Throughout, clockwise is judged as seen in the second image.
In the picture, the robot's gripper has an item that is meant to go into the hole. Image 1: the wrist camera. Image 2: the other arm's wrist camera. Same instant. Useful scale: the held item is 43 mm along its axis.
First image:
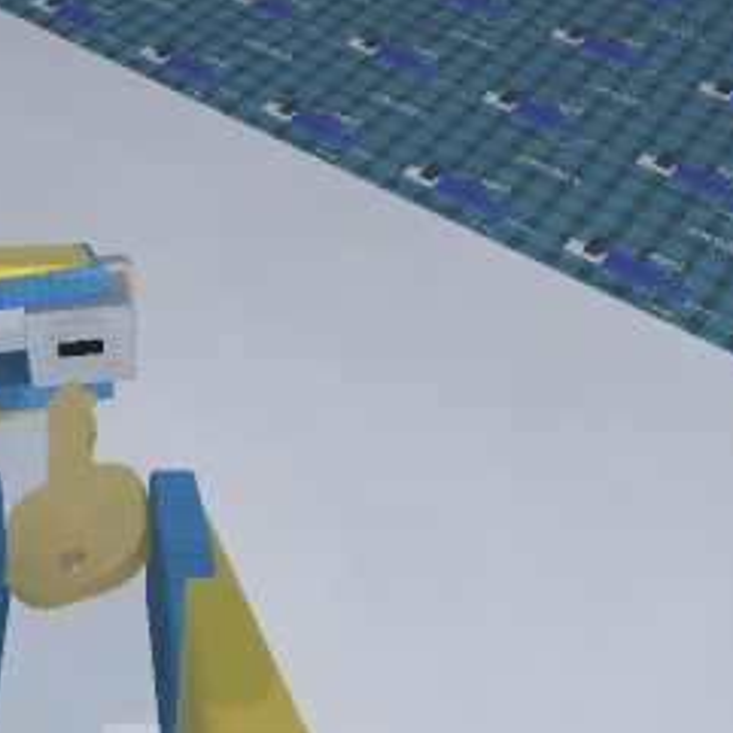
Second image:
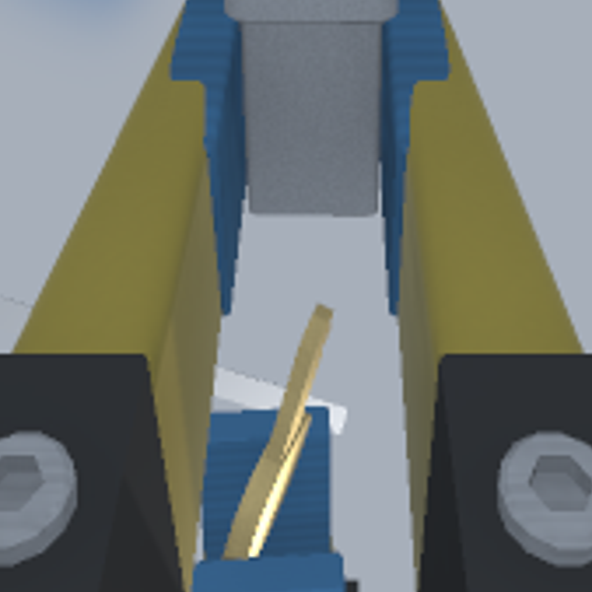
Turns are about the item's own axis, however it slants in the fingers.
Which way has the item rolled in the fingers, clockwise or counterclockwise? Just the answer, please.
clockwise
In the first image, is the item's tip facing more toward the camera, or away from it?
away
